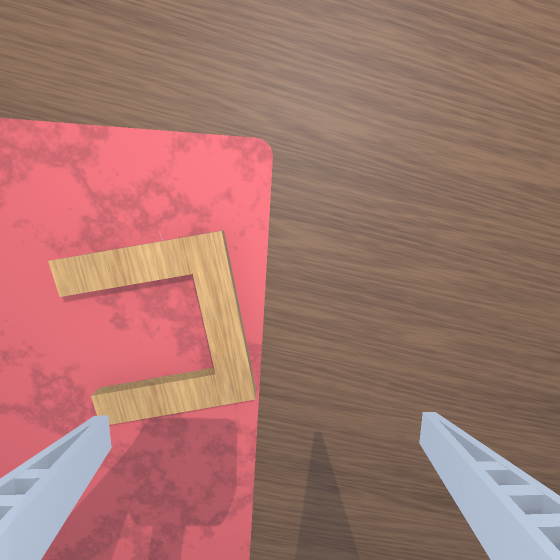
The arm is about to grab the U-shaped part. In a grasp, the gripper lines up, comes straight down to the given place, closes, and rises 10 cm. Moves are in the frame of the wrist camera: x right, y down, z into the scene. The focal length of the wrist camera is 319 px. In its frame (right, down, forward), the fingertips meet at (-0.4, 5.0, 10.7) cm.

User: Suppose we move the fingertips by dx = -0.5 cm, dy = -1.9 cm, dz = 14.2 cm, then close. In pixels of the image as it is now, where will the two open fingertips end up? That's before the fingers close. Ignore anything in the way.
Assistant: (201, 320) and (334, 320)

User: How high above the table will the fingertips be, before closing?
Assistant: 0.6 cm

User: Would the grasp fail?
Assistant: No.

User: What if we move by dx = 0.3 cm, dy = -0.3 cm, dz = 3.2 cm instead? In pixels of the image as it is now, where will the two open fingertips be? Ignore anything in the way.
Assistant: (157, 388) and (396, 386)

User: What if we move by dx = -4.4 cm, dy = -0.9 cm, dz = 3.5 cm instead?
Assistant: (50, 373) and (288, 372)

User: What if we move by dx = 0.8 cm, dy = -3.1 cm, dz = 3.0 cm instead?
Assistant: (167, 325) and (409, 325)

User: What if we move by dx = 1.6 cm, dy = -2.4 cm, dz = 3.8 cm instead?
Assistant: (191, 338) and (419, 338)

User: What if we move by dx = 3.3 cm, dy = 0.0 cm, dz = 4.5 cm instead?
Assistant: (230, 386) and (447, 384)

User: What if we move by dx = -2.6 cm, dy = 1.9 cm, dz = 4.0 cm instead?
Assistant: (101, 432) and (328, 429)

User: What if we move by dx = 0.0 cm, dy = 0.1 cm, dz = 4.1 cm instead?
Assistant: (157, 391) and (381, 389)
